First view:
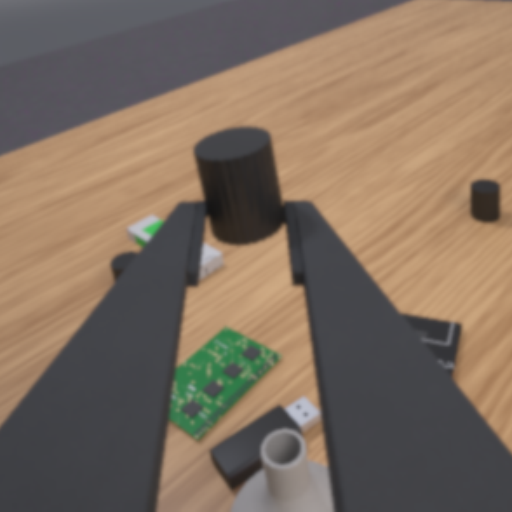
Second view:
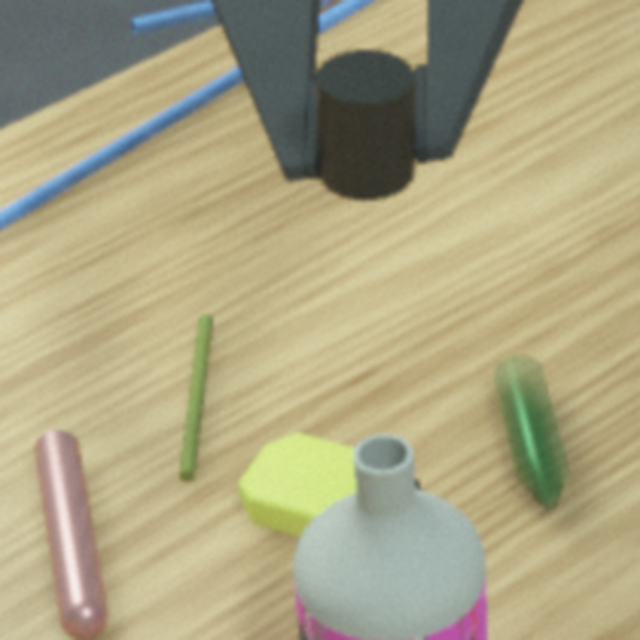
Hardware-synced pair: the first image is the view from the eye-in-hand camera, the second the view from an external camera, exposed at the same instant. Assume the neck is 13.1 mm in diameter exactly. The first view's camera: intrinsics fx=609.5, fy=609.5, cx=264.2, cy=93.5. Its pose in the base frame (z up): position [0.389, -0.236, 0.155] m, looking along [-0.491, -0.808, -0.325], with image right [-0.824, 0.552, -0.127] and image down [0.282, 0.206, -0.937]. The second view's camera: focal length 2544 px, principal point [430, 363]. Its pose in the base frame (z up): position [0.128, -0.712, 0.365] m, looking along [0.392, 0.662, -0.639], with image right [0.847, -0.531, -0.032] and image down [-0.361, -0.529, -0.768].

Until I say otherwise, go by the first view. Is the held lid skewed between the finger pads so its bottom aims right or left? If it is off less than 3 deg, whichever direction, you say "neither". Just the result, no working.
Right

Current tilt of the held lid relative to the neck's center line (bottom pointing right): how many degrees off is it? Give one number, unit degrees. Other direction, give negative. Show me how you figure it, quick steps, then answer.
Bottom at [248, 224]
20 mm back along its center line: [234, 152]
If it were straight, that would be at [237, 152]
The difference has a component of 3.2 px left
At about 4.15 px/mm, that's 3.2 / 4.15 = 0.8 mm
Its upper end leans asin(0.8 / 20) = 2° that way, so its bottom points right
=> 2

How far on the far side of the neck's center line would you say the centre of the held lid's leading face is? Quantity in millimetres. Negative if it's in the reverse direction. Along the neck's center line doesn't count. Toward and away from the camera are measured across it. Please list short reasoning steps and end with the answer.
The first view: bottom at [248, 224], neck at [283, 448]
The second view: bottom at [366, 173], neck at [383, 453]
Let g be the gap along the axis, d the offset away from the first view's camera, and s the offset to the right in the first view
s ≈ 0.0 mm
In the first view it looks 49.5 mm out along the axis: 0.66 g + 0.76 d = 49.5
In the second view it looks 55.1 mm out along the axis: 0.75 g - 0.66 d - 0.02 s = 55.1
Solving: g = 74.1 mm, d = 0.8 mm
=> 0.8
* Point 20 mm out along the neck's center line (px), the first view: [274, 394]
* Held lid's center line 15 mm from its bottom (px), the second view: [366, 109]
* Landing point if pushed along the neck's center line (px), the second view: [383, 455]
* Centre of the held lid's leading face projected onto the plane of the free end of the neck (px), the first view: [283, 445]
